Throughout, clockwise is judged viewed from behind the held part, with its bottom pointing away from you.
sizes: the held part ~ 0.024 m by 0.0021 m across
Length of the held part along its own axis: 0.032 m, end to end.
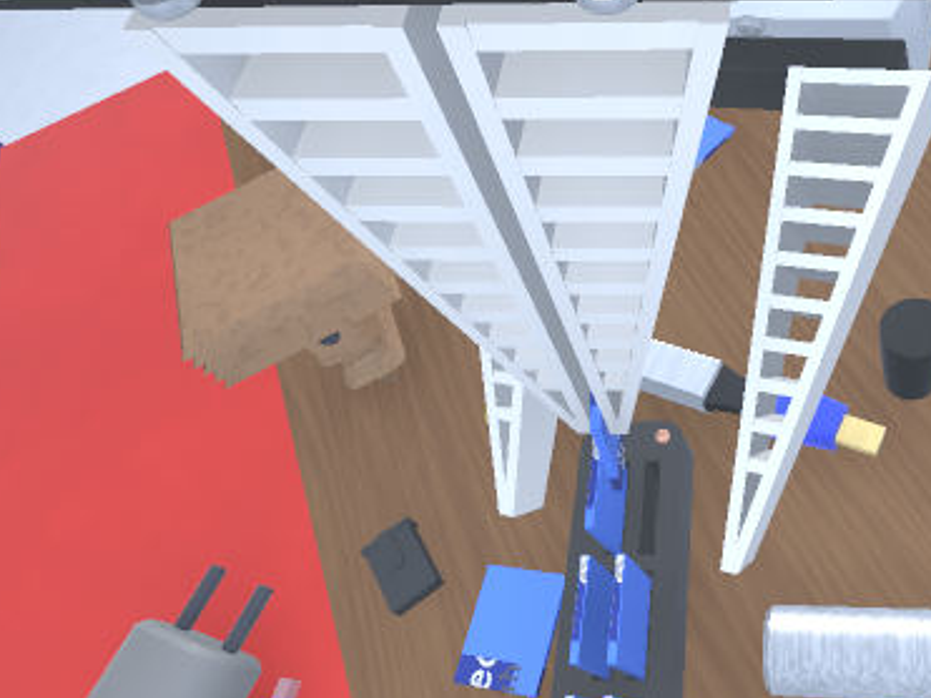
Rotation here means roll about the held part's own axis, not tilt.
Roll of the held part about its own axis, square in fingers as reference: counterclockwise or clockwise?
Counterclockwise
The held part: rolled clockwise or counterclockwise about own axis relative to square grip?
Counterclockwise
